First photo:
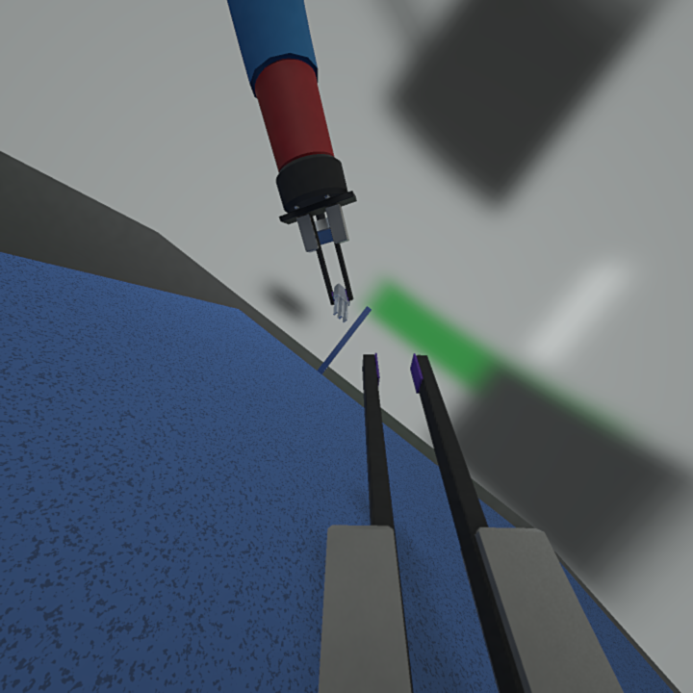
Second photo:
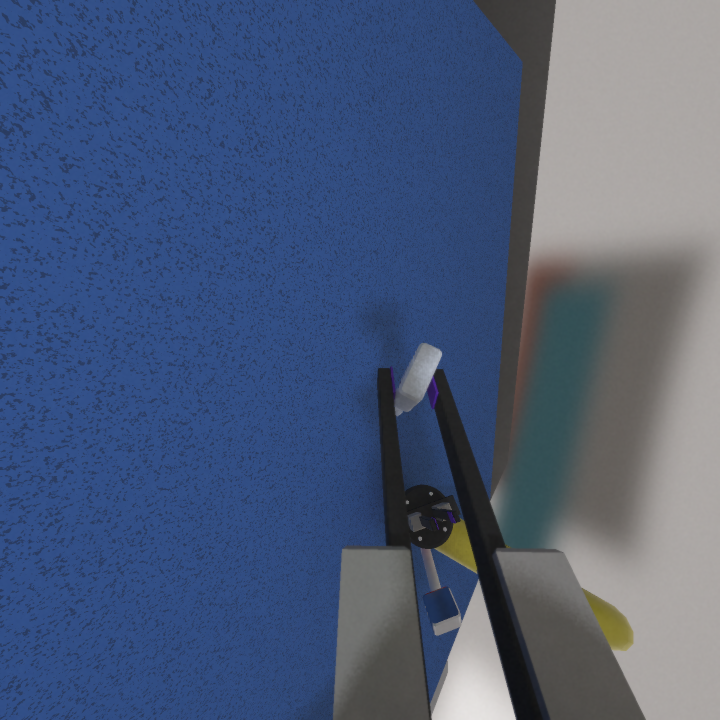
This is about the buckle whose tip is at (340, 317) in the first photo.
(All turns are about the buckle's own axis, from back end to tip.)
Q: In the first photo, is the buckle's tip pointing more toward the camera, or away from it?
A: toward
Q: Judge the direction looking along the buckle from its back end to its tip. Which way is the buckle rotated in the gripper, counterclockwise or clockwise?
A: clockwise
